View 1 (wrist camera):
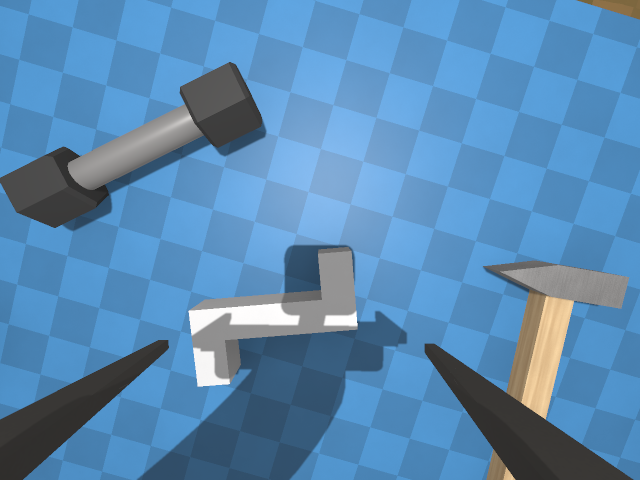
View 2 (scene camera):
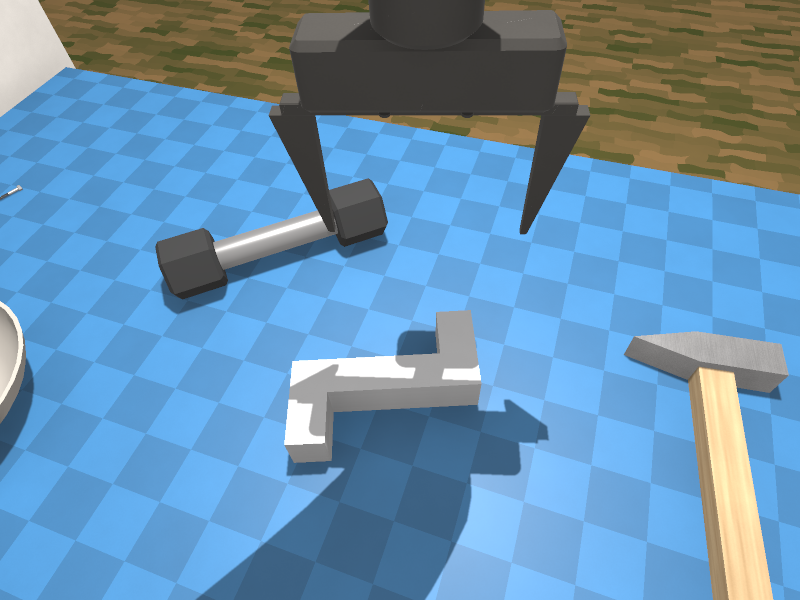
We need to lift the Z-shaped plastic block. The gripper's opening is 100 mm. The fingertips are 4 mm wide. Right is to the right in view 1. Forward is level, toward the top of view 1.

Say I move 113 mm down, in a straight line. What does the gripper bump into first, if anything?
Nothing
